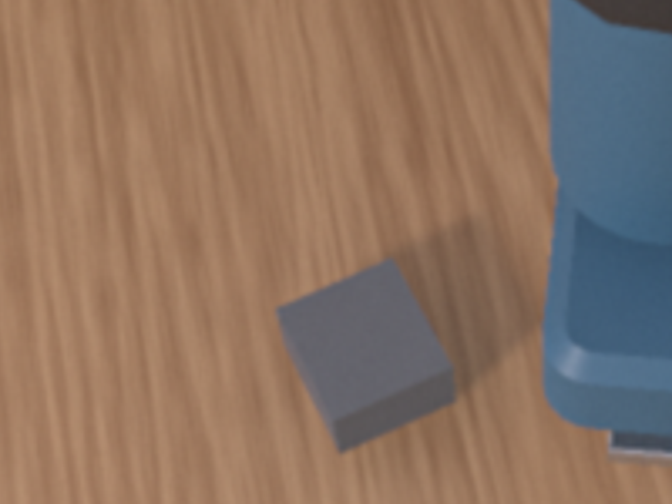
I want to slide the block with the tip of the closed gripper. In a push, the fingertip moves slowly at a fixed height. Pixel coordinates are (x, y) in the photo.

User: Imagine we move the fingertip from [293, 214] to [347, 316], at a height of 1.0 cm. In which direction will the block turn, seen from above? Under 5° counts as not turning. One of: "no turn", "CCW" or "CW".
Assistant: no turn
